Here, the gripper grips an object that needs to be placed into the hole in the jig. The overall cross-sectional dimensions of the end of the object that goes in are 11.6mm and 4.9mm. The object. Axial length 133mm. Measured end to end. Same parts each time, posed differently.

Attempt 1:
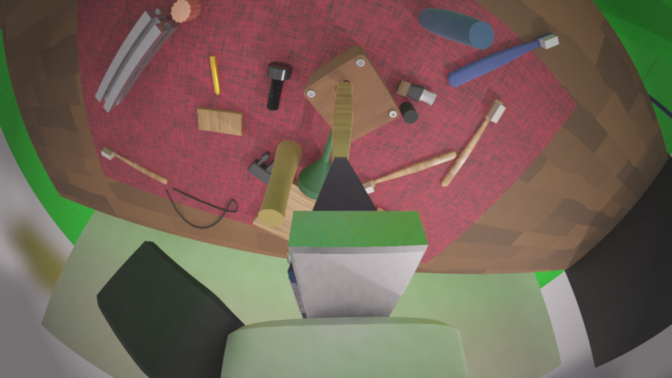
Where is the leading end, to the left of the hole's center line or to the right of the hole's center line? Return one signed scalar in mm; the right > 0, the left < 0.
+1.6
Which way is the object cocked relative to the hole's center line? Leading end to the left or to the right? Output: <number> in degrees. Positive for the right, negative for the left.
+2.0
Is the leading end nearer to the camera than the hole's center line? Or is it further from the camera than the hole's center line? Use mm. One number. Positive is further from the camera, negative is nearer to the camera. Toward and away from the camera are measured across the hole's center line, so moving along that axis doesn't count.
-2.6
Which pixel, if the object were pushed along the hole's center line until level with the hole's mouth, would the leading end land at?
(344, 82)

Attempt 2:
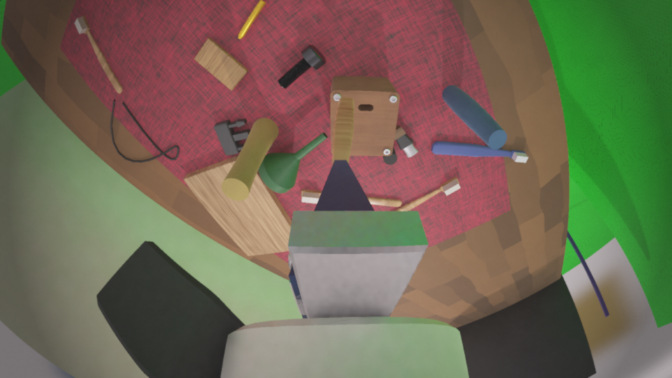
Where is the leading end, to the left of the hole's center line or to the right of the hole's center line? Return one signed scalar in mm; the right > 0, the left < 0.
-13.8
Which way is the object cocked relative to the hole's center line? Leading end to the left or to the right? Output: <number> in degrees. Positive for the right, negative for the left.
+3.2
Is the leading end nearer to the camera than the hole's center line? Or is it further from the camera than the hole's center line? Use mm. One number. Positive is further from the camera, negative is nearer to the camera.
-11.5
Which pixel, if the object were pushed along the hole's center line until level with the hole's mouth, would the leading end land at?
(346, 97)

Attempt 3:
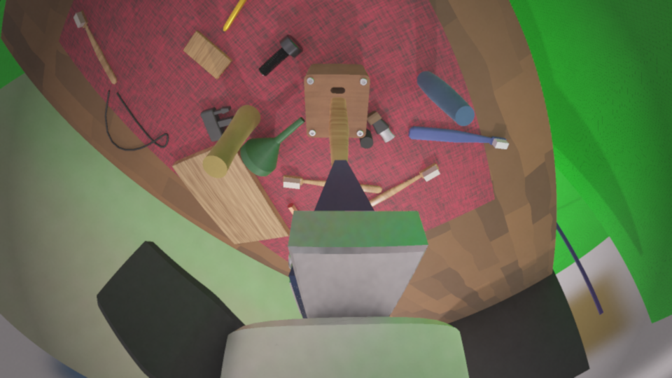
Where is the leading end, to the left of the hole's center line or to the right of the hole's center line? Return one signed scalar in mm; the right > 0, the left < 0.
0.0
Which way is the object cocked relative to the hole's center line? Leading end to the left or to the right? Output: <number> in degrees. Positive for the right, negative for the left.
0.0
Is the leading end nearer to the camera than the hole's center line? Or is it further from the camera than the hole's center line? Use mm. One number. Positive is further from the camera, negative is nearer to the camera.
0.0
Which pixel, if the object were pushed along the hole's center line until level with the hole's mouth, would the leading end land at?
(337, 90)
